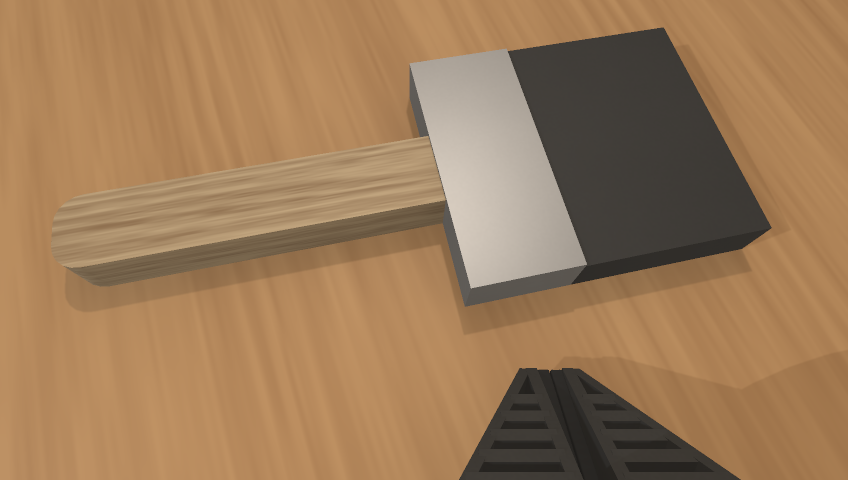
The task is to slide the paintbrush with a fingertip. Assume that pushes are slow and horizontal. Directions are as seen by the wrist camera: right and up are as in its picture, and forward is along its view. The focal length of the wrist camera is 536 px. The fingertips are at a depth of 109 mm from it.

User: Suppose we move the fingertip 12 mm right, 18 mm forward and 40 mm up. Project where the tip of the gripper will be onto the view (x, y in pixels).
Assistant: (581, 191)

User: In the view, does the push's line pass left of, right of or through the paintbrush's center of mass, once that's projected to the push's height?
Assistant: Right of it

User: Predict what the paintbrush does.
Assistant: It slides, and turns counterclockwise by about 15° (seen from above).
